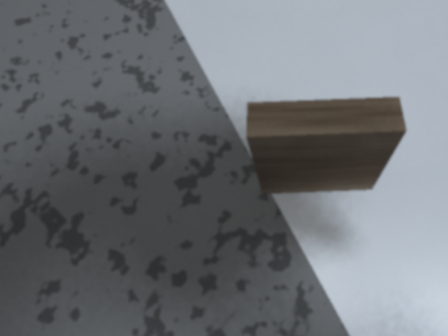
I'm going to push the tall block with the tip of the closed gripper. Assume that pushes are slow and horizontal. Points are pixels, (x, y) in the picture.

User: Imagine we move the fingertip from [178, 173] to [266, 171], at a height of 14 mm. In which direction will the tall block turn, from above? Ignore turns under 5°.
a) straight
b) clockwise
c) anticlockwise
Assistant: a

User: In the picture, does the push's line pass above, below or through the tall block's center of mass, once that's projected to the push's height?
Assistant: Through it

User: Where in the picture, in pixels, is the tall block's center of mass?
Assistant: [319, 153]
